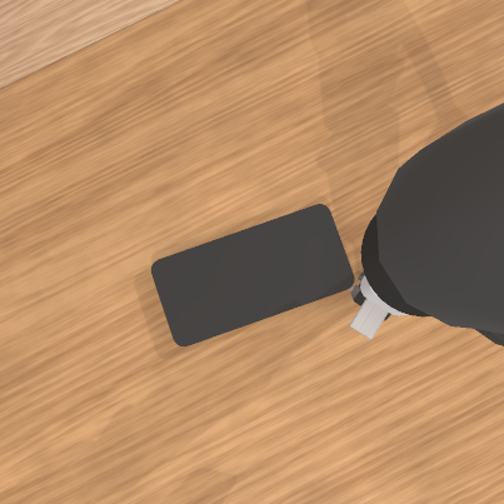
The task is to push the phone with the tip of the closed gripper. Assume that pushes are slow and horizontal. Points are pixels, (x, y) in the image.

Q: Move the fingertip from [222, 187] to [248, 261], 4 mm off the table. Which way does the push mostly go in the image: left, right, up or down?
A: down

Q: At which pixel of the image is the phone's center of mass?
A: [252, 274]

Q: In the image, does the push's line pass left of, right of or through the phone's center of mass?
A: Through it

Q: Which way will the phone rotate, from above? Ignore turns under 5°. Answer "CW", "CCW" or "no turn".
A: no turn
